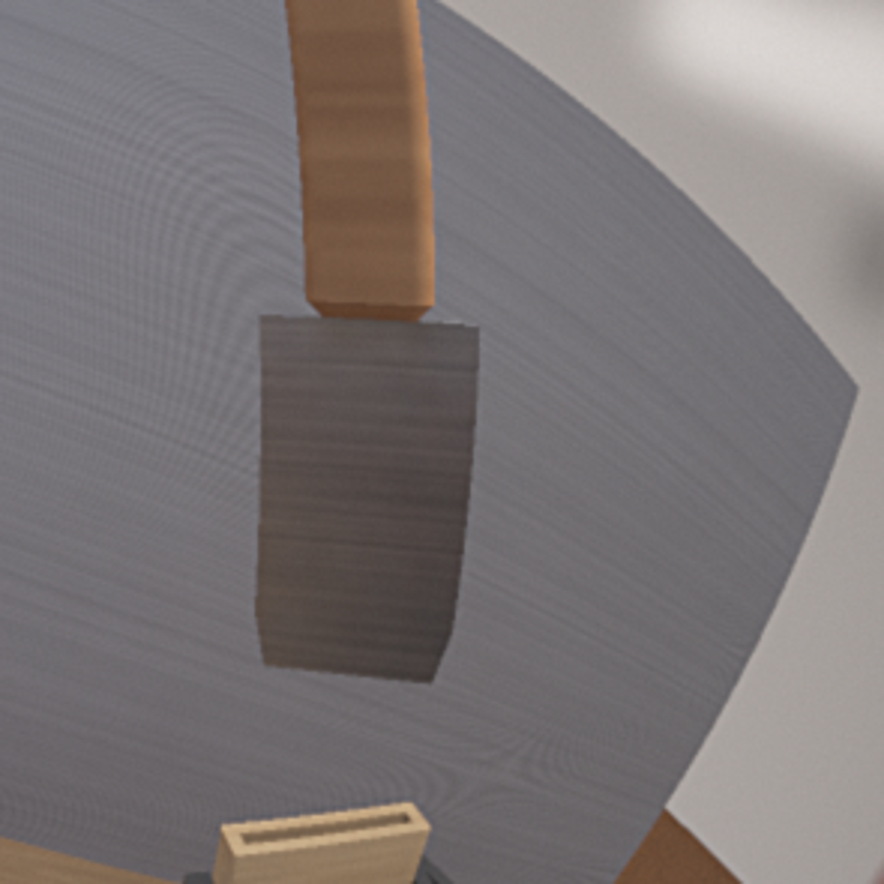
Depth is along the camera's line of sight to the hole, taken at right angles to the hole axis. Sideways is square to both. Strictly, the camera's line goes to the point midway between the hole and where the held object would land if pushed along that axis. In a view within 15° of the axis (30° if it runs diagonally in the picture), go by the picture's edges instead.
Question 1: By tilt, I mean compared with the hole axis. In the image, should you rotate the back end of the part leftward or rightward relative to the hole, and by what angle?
Rightward, 3°
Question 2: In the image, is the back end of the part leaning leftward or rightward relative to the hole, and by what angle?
Leftward, 3°
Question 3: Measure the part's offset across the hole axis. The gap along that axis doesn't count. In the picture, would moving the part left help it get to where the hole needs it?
No
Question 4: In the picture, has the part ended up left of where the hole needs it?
Yes
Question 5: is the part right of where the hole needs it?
no
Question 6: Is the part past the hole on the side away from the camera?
Yes
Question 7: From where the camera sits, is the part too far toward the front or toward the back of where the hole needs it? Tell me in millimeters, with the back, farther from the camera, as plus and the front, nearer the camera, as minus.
+2 mm
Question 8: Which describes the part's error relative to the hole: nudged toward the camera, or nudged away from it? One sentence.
It's nudged away from the camera.
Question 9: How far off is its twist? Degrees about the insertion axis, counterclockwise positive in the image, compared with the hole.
-28
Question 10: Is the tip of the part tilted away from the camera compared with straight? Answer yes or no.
yes
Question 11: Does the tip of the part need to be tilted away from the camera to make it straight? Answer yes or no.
no
